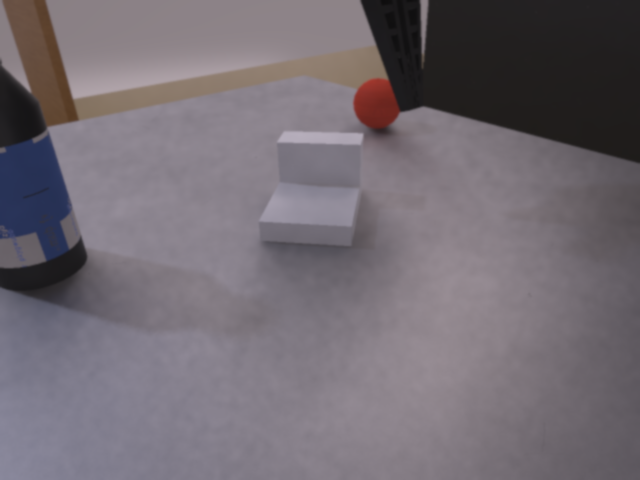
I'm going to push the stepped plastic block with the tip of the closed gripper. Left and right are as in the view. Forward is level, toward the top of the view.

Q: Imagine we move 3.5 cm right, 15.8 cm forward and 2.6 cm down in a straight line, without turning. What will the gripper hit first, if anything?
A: Nothing
